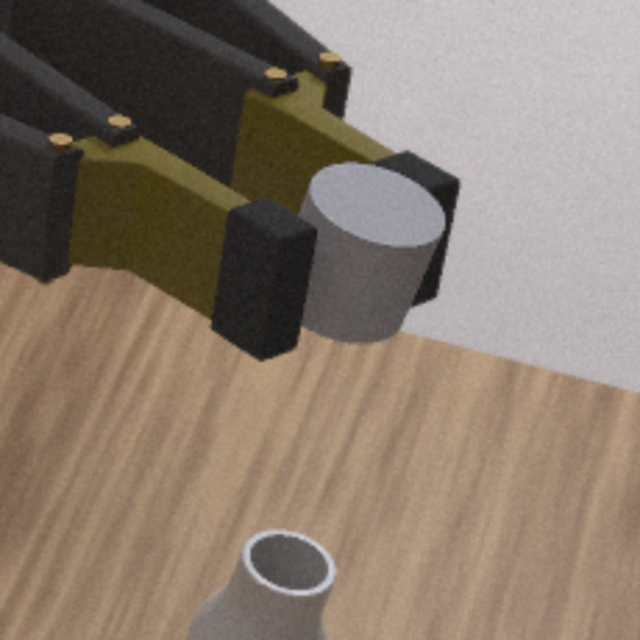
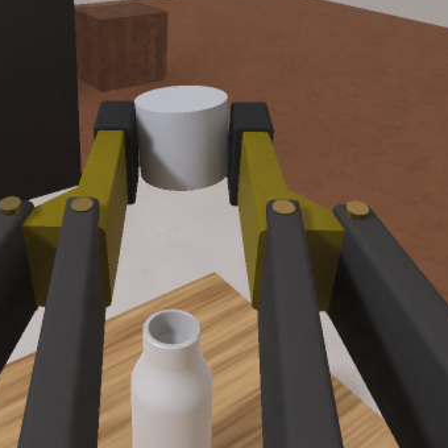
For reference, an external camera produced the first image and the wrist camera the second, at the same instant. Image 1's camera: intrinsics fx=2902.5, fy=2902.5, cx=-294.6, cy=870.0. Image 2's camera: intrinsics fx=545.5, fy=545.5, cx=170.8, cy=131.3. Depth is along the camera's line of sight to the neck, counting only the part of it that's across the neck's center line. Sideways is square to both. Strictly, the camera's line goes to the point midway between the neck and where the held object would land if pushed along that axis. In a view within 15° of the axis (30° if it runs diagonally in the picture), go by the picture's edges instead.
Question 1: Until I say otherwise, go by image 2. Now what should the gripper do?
Tilt the grasped cap's tail end 4° right, pivoting on its leading end. Shift the grasped cap 4 mm left and 8 mm farther from the camera. Then push it straight on.
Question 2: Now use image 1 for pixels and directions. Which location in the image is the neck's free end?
[289, 562]
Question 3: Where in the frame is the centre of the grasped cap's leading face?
[337, 302]
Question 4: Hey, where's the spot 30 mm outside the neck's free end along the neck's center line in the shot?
[329, 455]
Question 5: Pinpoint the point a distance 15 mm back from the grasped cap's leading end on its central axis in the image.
[363, 239]
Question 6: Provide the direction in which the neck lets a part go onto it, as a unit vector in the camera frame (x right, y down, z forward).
[-0.12, 0.65, 0.75]
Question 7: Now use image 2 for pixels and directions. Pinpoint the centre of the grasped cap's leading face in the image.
[184, 171]
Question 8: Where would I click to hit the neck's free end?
[172, 327]
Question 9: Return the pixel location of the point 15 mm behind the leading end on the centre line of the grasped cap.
[182, 124]
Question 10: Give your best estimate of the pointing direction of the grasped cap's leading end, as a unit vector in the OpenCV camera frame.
[0.06, 0.94, 0.34]
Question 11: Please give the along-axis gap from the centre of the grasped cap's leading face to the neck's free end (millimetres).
65
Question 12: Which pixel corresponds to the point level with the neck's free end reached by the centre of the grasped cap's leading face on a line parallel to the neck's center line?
[182, 344]
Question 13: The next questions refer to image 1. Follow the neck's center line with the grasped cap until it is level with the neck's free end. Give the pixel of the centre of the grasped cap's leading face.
[250, 543]
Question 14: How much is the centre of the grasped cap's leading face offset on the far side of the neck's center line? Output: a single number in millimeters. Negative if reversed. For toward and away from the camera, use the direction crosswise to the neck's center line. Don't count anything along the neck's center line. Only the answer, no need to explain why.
2
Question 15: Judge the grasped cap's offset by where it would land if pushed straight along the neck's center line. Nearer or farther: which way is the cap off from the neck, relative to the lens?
Farther
